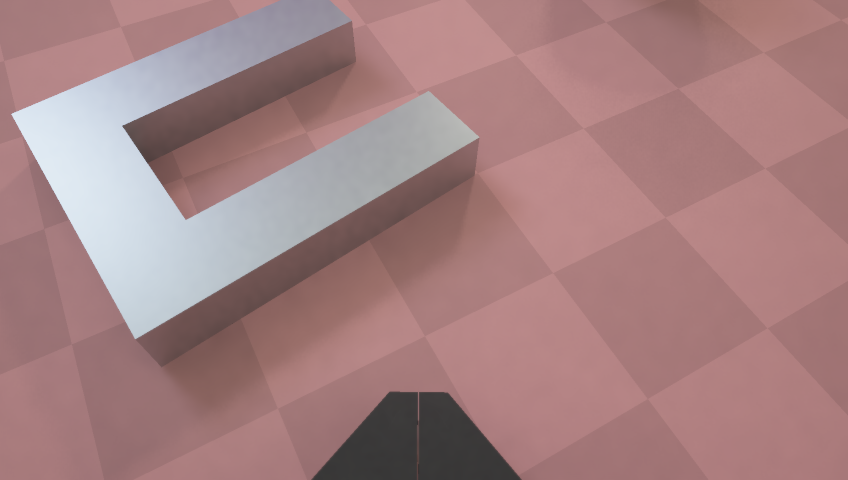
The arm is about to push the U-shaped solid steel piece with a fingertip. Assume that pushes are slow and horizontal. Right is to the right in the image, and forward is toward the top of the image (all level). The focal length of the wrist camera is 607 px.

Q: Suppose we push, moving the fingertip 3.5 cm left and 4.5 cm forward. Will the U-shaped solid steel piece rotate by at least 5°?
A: No
